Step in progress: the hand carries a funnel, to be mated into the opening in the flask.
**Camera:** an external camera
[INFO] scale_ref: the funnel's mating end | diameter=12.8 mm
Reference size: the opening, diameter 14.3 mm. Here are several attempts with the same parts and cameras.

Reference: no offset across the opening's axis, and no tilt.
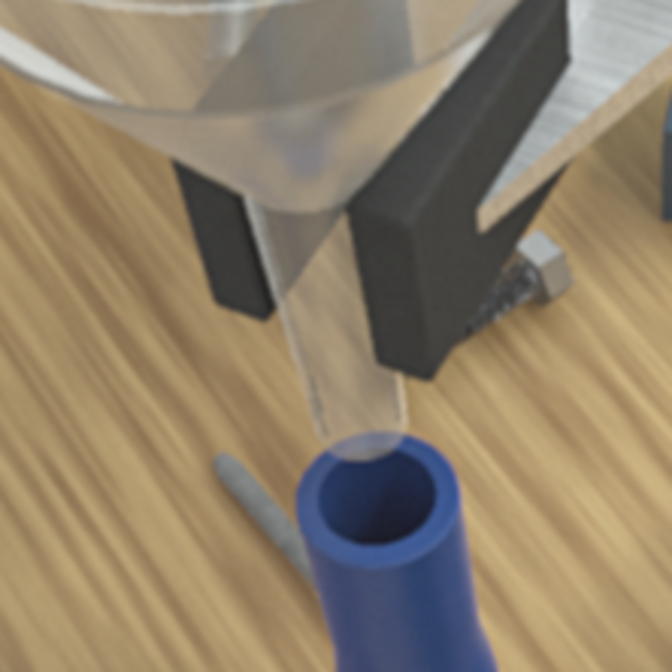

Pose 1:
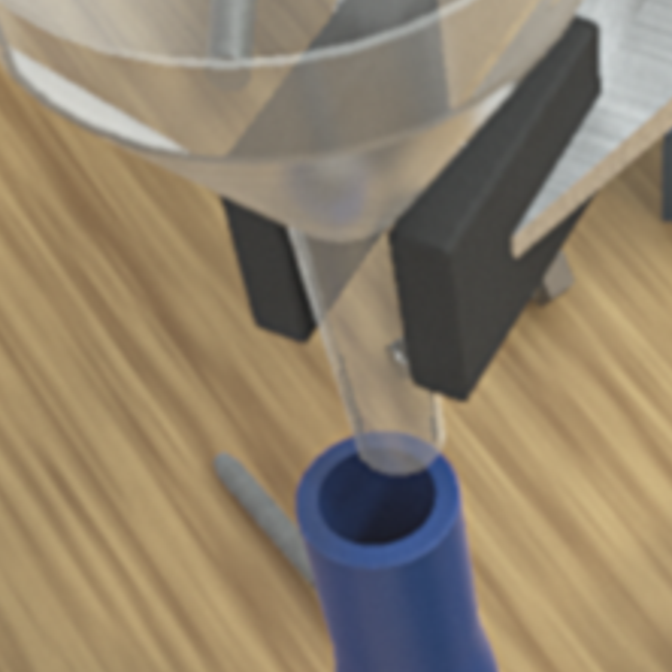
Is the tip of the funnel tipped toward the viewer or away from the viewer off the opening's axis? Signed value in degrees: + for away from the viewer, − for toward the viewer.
0
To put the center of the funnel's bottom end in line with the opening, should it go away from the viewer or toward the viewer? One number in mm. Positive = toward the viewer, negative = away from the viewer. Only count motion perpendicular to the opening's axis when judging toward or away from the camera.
1.6
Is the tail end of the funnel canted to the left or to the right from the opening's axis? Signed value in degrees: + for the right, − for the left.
-1
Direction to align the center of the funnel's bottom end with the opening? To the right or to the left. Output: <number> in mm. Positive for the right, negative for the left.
-4.1
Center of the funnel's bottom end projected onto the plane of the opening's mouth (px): [408, 479]

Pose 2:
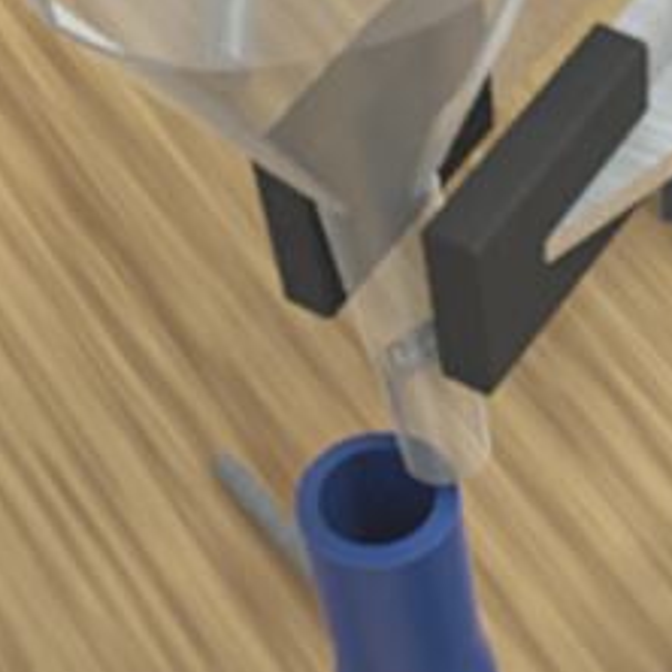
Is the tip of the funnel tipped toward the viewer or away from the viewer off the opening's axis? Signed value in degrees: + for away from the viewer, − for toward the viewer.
-9
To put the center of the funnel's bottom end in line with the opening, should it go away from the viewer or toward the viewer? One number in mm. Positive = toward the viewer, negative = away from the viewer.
3.2
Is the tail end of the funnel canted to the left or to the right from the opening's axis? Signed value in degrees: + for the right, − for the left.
-4
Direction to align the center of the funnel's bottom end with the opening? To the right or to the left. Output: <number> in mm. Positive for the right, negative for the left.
-9.3
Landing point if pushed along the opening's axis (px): [449, 462]

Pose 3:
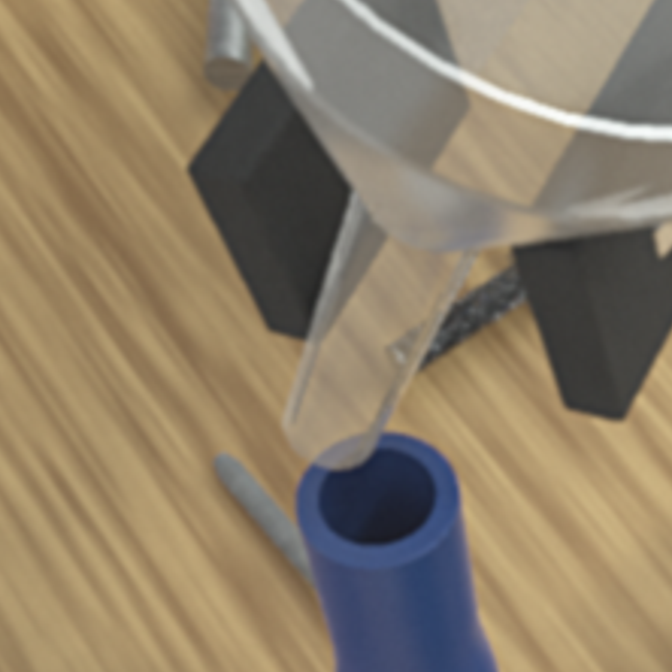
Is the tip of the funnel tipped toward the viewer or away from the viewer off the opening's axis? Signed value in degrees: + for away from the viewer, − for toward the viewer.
9
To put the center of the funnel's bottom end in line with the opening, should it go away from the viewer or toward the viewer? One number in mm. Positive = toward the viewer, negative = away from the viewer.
-4.6
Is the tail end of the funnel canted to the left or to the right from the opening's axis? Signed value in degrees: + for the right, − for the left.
19
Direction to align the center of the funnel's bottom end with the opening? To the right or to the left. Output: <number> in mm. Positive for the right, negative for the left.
3.5
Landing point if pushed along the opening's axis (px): [355, 533]

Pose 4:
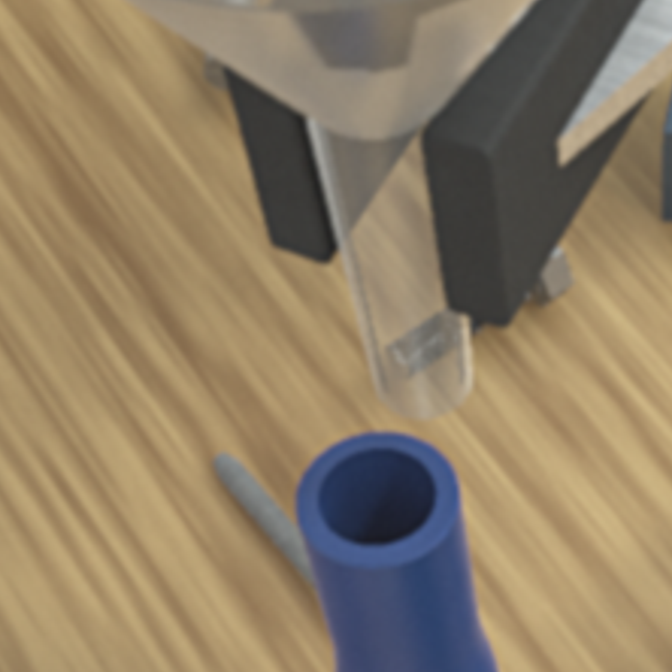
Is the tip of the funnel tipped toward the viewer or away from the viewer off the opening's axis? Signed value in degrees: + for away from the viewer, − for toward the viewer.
0
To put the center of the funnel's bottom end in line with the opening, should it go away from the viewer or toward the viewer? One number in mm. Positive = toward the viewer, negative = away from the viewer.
-6.9
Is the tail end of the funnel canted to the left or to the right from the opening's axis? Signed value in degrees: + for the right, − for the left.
0
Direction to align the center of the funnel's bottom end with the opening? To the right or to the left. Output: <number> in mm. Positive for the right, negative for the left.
-7.5
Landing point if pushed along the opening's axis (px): [448, 532]

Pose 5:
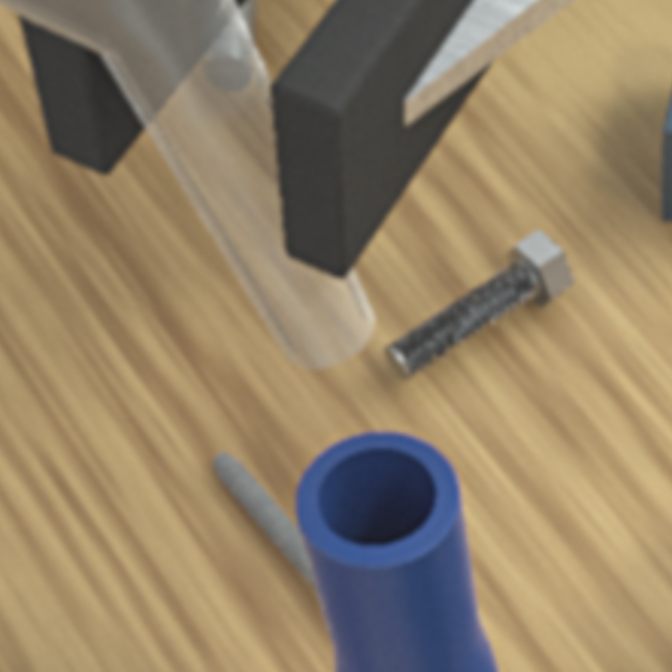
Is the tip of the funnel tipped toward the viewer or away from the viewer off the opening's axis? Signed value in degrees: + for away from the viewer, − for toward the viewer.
-9
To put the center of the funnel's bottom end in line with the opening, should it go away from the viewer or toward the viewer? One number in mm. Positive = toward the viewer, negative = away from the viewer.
1.1
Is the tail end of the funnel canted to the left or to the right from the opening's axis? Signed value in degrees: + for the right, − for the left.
-12
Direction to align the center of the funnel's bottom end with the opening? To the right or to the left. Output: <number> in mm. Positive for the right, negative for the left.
1.4
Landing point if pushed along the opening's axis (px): [364, 491]

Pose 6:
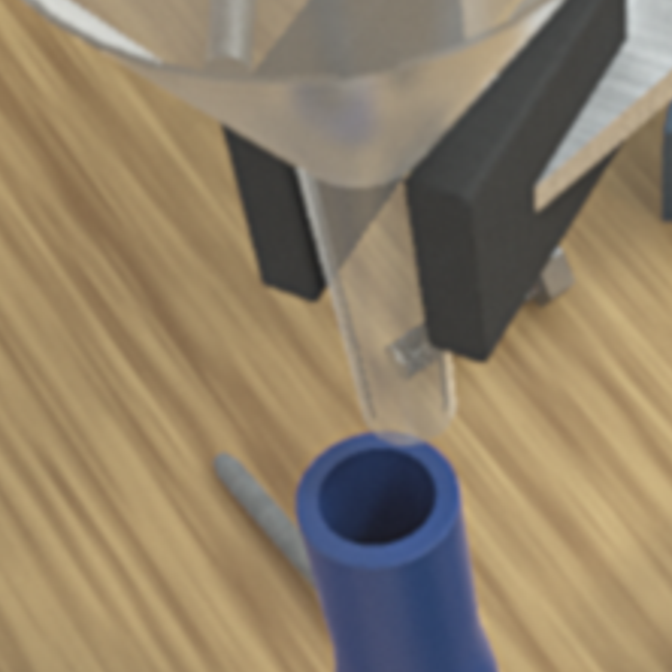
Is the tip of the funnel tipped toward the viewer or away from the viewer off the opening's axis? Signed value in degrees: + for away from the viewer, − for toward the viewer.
0
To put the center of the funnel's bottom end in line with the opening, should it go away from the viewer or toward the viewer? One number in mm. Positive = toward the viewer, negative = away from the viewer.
-2.3
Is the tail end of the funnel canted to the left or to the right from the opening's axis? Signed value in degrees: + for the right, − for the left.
0
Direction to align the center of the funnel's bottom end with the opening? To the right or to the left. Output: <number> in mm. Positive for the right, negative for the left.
-5.6
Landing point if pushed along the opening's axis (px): [426, 503]
